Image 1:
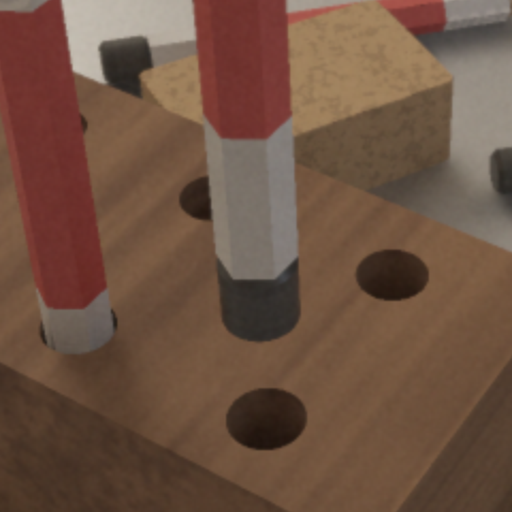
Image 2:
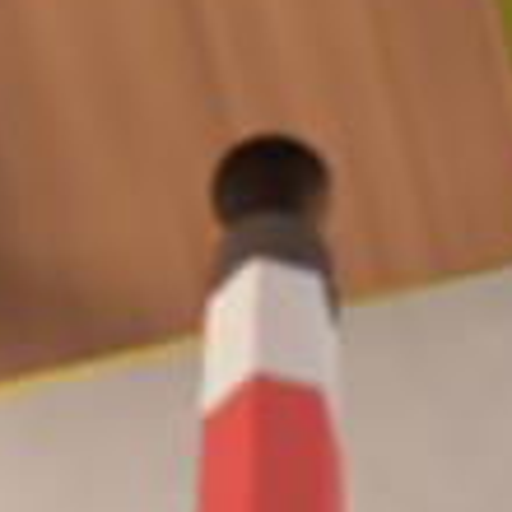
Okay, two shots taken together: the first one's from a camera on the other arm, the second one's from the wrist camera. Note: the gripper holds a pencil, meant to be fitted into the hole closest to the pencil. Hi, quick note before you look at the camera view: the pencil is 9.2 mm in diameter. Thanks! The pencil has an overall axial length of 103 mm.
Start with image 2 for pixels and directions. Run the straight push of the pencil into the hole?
Yes. It's lined up and straight, so guide it straight in.
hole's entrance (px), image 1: (266, 418)
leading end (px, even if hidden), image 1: (261, 319)
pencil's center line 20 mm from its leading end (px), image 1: (252, 188)
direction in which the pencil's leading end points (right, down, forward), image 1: [-0.02, 0.75, 0.66]
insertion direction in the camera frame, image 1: [-0.02, 0.75, 0.66]
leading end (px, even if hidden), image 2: (272, 267)
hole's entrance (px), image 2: (272, 192)
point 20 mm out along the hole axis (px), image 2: (272, 281)
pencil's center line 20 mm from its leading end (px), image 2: (272, 372)
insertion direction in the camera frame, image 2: [0.00, -0.20, 0.98]
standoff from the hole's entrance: 17 mm
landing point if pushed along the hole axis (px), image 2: (272, 190)
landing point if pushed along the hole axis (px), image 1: (267, 417)
